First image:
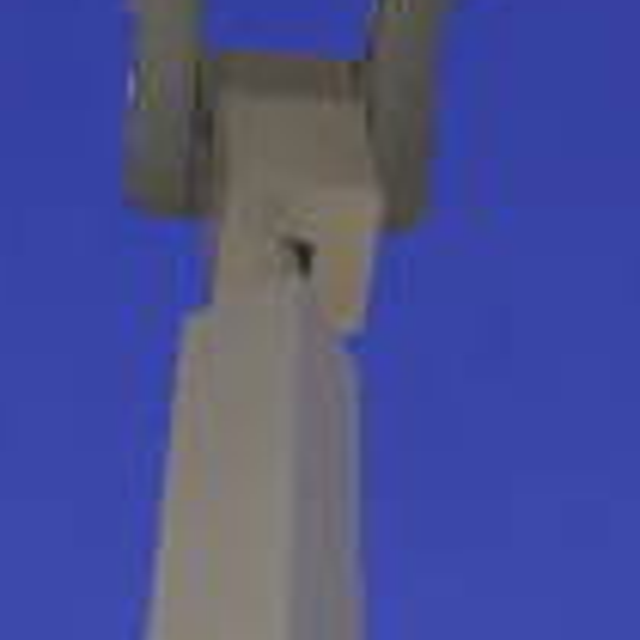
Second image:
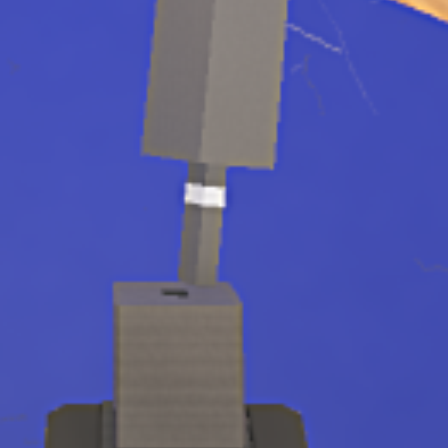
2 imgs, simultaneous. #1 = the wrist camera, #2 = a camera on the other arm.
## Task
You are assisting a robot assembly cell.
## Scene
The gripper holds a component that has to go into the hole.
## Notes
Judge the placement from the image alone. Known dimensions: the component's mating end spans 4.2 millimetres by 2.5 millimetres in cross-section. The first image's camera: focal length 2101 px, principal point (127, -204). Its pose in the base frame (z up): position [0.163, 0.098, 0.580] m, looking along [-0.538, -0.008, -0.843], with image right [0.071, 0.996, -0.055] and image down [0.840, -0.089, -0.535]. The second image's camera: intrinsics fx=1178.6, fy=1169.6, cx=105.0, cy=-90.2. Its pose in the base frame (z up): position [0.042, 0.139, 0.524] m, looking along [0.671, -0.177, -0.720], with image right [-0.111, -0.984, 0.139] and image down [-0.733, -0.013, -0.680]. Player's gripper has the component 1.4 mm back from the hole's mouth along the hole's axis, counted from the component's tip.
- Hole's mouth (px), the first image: (296, 260)
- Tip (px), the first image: (276, 246)
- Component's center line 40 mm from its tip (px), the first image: (259, 584)
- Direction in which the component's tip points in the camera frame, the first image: [0.09, -0.39, 0.91]
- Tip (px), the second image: (195, 283)
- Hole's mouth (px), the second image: (174, 292)
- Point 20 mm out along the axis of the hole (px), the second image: (173, 113)
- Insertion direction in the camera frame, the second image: [0.00, 0.99, -0.15]
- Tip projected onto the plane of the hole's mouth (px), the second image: (195, 296)
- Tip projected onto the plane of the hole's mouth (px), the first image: (275, 237)

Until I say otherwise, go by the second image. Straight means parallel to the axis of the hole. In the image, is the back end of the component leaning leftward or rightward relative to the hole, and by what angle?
Rightward, 6.1°

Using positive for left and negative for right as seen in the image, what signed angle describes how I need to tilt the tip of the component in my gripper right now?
-6.1°

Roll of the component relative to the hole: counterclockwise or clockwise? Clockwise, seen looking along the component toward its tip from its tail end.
Counterclockwise

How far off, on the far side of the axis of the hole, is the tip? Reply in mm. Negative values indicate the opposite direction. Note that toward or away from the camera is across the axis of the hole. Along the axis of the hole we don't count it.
-2.1

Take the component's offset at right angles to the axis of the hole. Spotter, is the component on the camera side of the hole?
Yes
